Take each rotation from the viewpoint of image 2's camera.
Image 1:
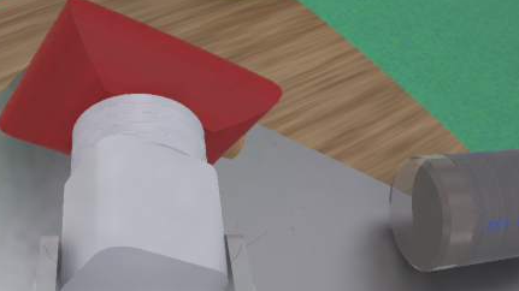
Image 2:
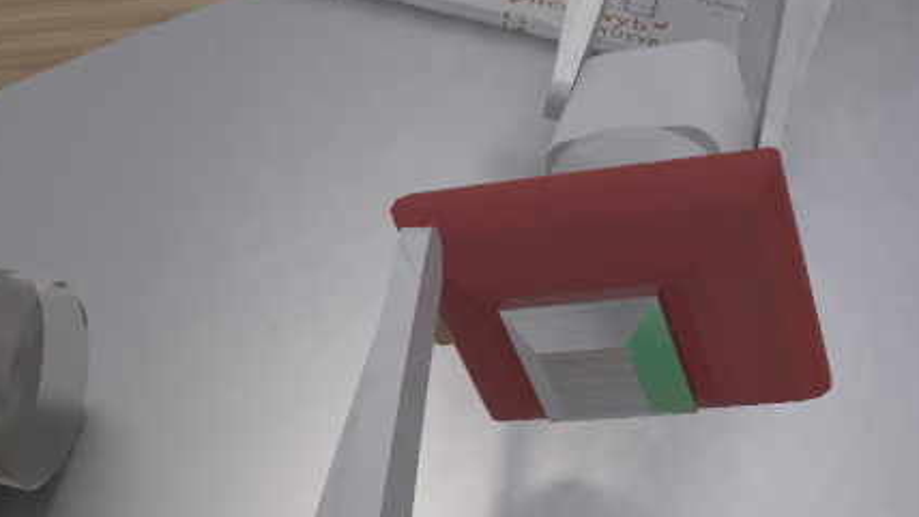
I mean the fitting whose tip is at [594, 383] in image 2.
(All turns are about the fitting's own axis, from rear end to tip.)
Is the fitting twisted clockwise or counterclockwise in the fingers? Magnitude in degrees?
counterclockwise, 28 degrees
